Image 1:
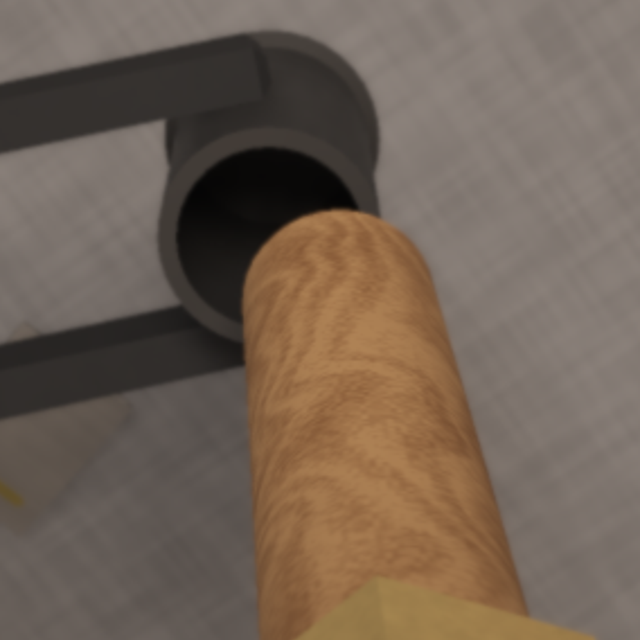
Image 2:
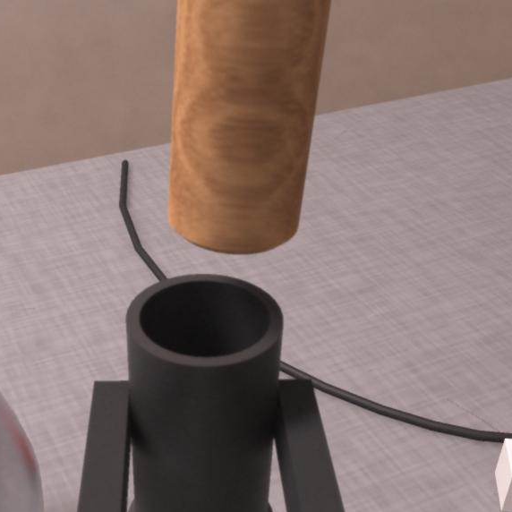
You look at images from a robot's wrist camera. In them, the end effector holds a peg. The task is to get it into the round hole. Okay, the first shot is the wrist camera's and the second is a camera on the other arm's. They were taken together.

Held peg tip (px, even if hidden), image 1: (338,299)
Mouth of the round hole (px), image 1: (270,239)
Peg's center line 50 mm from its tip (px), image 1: (374,516)
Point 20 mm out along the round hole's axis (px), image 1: (269,296)
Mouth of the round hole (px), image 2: (204,316)
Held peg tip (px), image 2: (232,225)
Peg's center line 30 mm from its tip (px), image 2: (252,14)
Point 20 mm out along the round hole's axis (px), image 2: (206,195)
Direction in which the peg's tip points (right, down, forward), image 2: [-0.06, 0.82, 0.57]
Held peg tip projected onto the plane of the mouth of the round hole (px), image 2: (229,293)
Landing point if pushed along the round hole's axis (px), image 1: (335,265)

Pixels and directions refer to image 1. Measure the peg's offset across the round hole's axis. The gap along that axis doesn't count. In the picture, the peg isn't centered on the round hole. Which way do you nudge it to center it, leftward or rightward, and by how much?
Leftward, 6.7 mm

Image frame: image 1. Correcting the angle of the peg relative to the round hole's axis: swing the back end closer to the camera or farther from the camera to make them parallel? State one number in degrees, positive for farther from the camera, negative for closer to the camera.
-3

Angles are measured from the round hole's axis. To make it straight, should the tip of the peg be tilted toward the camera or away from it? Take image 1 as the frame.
The tip should be tilted 3° away from the camera.

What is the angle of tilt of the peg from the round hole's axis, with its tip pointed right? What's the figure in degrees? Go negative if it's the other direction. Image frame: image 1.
-2

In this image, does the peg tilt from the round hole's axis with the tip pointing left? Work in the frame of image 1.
Yes

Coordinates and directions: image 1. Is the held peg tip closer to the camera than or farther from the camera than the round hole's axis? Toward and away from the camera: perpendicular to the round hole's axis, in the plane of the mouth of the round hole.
Farther

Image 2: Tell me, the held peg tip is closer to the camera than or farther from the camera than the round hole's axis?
Farther

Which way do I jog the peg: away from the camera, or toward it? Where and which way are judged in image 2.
toward

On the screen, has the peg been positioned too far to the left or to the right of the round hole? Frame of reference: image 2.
It has been positioned too far to the right.

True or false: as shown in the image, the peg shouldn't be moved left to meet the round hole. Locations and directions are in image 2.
False
